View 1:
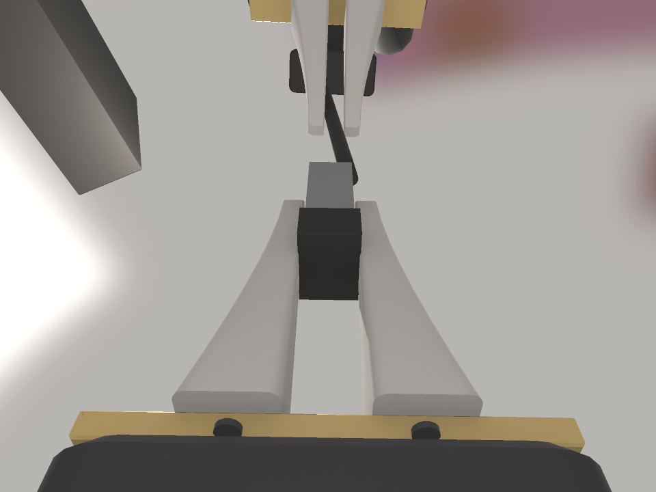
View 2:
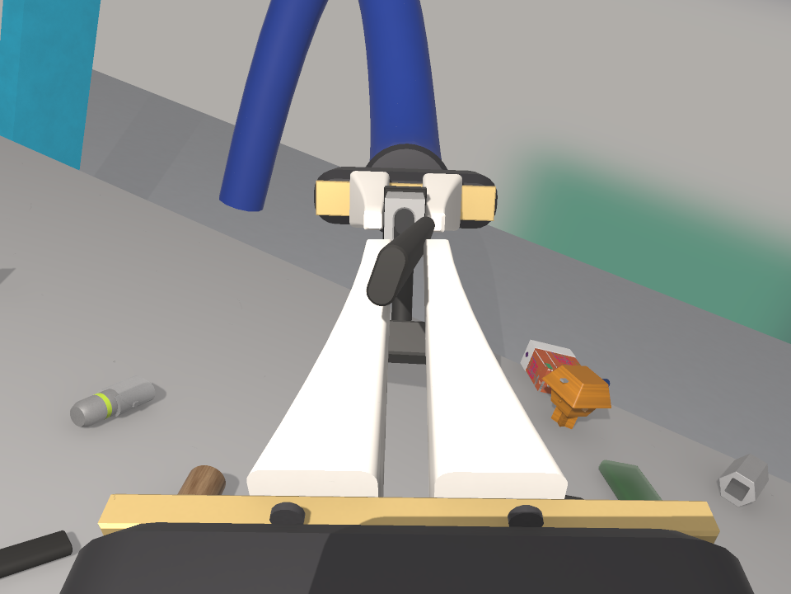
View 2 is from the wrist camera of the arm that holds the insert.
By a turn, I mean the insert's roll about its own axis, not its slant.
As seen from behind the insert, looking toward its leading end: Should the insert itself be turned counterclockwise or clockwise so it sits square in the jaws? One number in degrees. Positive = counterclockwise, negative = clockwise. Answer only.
20
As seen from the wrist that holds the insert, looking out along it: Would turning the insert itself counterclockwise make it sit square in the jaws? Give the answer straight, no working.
Yes
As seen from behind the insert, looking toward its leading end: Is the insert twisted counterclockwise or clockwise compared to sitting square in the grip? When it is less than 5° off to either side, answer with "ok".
Clockwise
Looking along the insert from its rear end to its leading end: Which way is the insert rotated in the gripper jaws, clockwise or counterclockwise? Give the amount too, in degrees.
Clockwise, 20°
